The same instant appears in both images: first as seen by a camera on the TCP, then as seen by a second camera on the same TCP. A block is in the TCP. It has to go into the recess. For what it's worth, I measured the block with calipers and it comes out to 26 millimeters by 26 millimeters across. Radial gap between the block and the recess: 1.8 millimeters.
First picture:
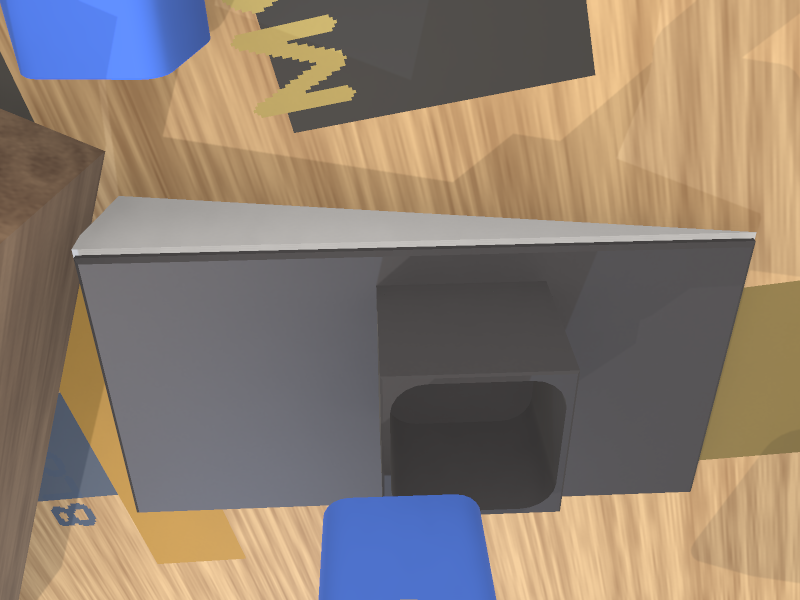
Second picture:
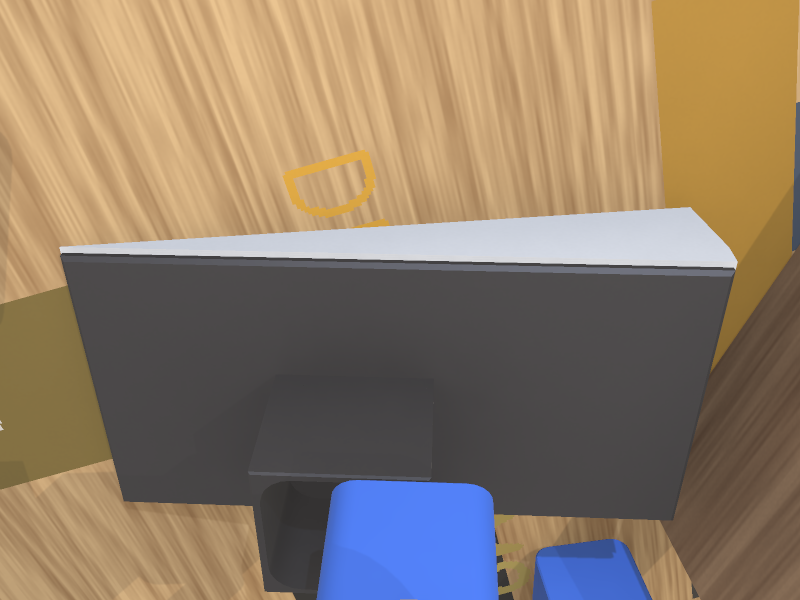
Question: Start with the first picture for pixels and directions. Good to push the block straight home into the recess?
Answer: Not yet. Tilt the block's tail end 4 degrees further from the camera, pivoting on its leading end. Shift the block 15 mm to the right and 12 mm nearer to the camera. Then push it straight in.
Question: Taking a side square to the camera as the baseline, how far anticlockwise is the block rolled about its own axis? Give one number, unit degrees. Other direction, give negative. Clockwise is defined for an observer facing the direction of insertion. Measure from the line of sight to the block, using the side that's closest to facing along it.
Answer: -2
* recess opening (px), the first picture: (476, 450)
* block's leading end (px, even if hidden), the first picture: (402, 553)
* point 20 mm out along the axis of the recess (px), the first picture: (492, 541)
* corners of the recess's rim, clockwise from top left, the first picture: (389, 385), (570, 379), (552, 507), (391, 513)
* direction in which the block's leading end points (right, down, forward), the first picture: [-0.04, -0.47, 0.88]
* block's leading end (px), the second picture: (411, 531)
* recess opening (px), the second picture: (342, 539)
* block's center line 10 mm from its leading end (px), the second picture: (409, 584)
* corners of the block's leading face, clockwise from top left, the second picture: (332, 479), (492, 484), (483, 579), (340, 574)
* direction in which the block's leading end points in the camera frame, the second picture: [0.04, -0.60, 0.80]
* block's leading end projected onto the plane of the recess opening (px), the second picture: (413, 488)
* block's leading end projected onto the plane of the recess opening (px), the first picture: (399, 509)
